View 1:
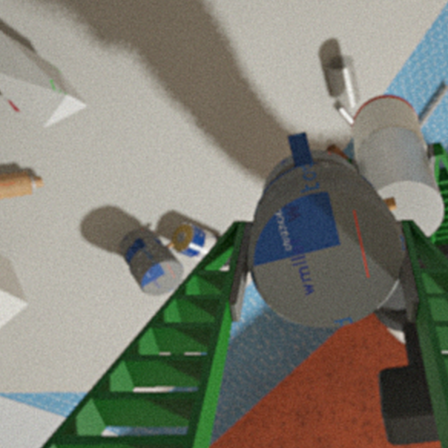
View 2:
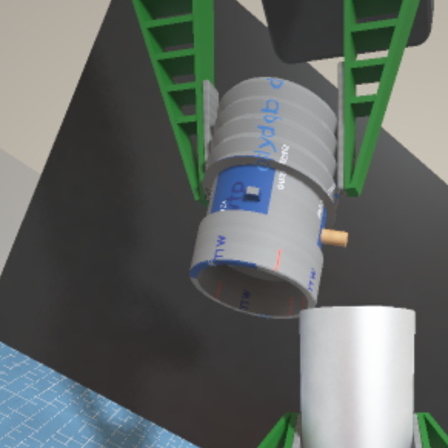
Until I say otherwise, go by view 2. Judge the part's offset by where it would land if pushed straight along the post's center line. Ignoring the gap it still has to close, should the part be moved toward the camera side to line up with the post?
Yes
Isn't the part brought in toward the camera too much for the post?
No
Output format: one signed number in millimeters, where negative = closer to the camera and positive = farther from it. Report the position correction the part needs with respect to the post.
-18.2
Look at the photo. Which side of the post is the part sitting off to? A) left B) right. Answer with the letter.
A
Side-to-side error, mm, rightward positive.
-24.5 mm
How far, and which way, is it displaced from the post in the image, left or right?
24.5 mm left
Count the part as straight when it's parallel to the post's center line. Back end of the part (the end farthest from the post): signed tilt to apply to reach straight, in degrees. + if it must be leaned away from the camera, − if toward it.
-16.2°
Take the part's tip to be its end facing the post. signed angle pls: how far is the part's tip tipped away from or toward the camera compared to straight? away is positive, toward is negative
-16.2°
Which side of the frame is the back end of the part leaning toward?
Right
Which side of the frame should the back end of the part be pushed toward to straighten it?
Left
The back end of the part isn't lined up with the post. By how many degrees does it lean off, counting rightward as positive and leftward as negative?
+10.4°
